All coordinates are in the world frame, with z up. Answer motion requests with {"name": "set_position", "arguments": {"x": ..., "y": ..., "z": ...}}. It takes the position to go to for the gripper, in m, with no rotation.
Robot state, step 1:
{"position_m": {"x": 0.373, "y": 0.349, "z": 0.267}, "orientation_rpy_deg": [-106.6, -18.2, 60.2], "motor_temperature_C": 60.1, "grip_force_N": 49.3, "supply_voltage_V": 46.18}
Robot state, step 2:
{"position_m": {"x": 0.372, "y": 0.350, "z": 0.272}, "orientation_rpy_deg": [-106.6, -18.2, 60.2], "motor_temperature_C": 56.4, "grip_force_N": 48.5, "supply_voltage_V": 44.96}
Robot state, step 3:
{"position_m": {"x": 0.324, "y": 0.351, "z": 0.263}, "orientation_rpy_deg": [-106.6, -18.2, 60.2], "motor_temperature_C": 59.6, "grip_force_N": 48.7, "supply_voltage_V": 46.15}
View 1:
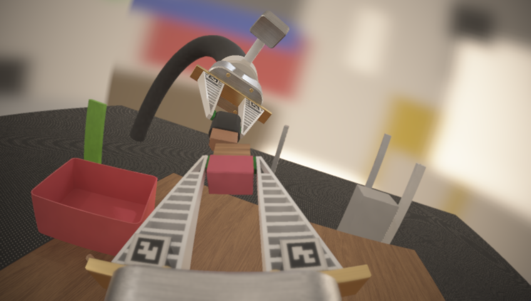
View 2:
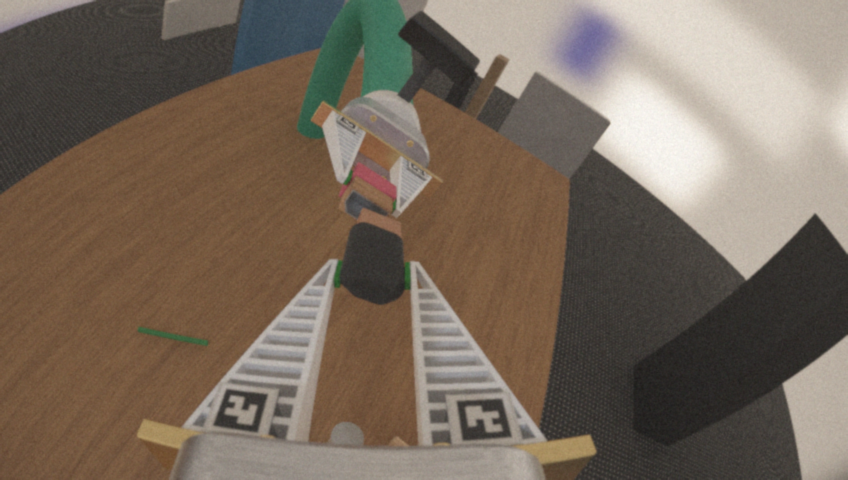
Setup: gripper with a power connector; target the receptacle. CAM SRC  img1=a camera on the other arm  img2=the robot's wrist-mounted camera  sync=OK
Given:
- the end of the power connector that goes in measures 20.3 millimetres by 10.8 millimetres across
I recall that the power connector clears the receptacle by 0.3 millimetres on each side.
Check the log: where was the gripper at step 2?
{"x": 0.372, "y": 0.350, "z": 0.272}
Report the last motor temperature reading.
59.6 C
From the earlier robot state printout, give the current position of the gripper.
{"x": 0.324, "y": 0.351, "z": 0.263}
